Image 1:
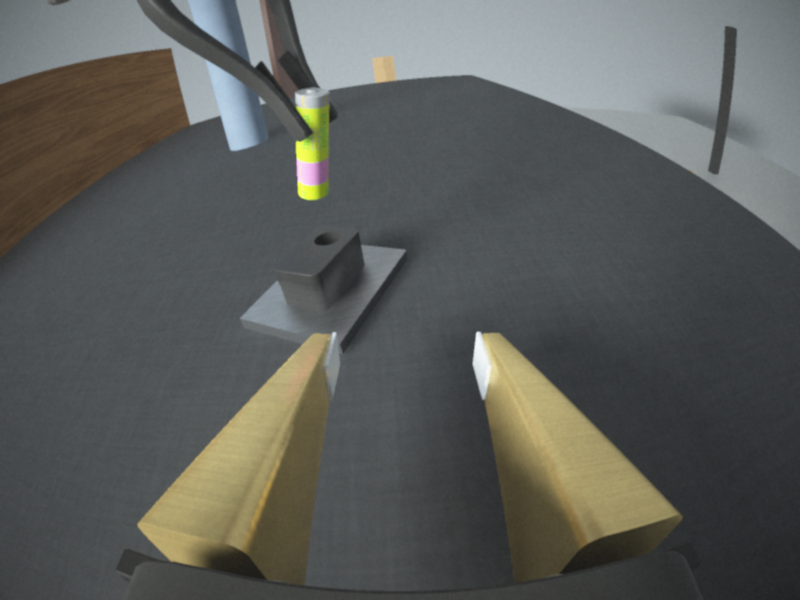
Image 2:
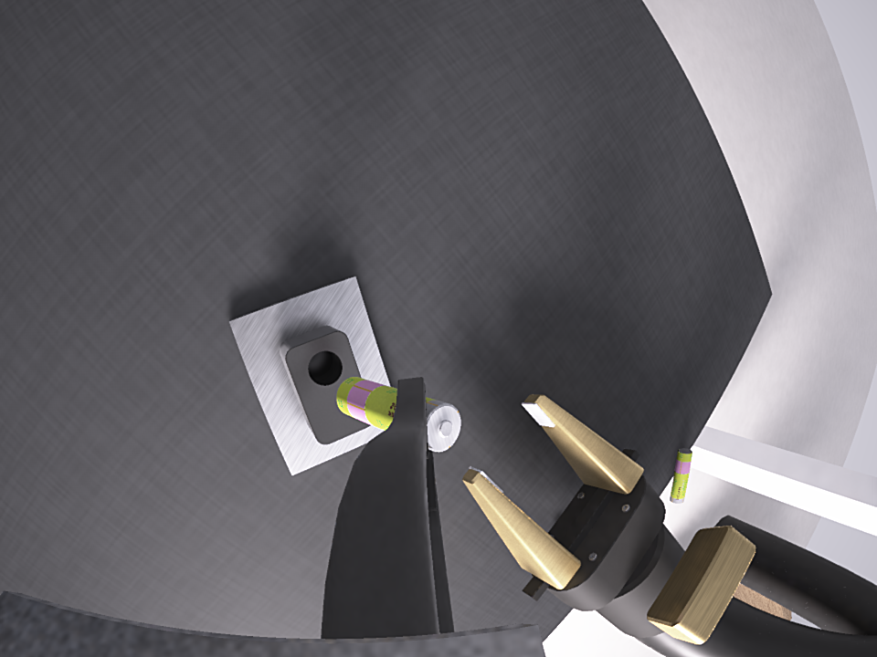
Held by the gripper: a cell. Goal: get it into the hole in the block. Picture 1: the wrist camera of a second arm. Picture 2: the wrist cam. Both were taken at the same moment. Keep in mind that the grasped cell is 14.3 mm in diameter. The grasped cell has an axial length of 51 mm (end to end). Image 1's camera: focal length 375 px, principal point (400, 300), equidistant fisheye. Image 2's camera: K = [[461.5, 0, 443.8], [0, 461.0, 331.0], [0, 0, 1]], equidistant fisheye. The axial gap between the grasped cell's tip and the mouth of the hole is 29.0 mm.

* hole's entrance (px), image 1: (327, 238)
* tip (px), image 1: (313, 192)
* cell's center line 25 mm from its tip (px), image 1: (312, 145)
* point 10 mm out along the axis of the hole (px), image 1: (323, 221)
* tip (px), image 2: (352, 395)
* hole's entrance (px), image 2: (325, 368)
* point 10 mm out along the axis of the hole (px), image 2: (330, 373)
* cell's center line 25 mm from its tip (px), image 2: (392, 410)
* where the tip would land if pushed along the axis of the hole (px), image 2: (334, 378)
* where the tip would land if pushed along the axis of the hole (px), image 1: (325, 244)
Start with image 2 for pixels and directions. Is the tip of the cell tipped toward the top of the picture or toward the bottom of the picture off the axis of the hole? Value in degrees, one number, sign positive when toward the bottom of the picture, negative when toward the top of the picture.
1
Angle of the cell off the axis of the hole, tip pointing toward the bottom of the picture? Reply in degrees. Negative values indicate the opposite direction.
1
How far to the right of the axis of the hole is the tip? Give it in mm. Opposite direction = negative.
3.8
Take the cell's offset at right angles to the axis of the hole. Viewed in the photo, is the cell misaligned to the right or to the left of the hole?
Right
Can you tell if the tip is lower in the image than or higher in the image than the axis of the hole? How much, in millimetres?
4.8 mm lower
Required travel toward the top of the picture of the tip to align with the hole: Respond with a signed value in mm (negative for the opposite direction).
4.8
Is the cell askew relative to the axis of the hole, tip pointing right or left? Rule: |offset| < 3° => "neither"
left
